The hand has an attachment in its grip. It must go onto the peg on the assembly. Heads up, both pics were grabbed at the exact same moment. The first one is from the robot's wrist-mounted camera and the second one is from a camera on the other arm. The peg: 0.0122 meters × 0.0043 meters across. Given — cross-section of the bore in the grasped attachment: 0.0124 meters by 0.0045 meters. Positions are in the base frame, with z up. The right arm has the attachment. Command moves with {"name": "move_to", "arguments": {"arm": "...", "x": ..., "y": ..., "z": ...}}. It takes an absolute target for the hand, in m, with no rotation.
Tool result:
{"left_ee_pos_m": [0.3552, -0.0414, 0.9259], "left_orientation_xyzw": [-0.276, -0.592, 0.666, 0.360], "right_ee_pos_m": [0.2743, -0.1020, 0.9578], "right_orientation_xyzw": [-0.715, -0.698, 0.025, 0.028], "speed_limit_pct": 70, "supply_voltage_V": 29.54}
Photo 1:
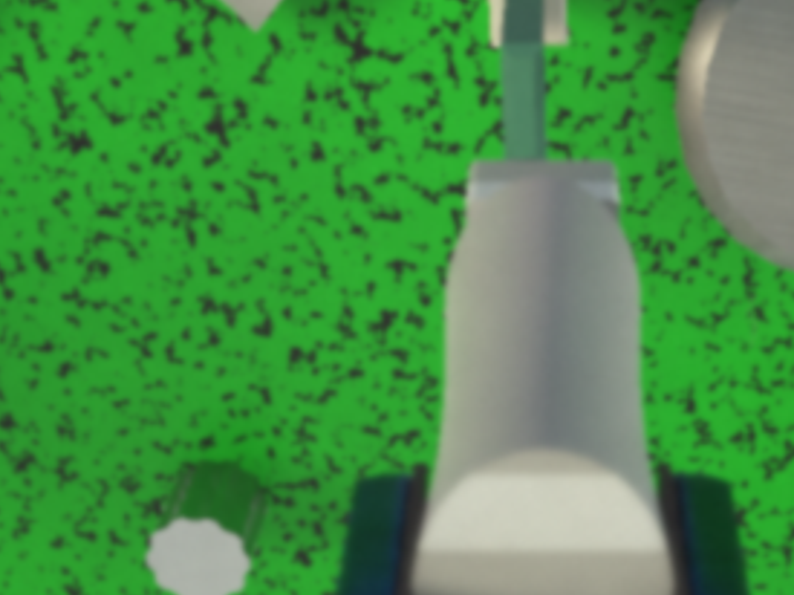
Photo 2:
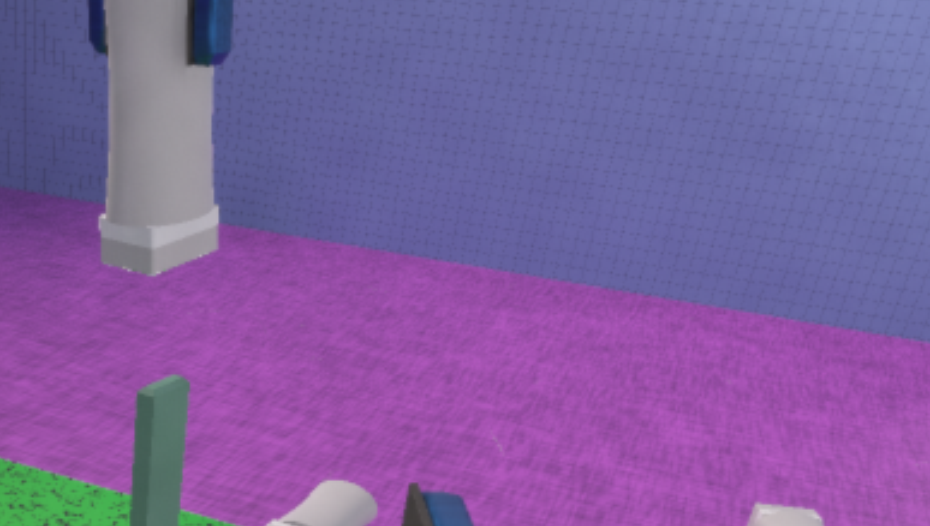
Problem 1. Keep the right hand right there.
{"name": "move_to", "arguments": {"arm": "right", "x": 0.2743, "y": -0.1020, "z": 0.9578}}
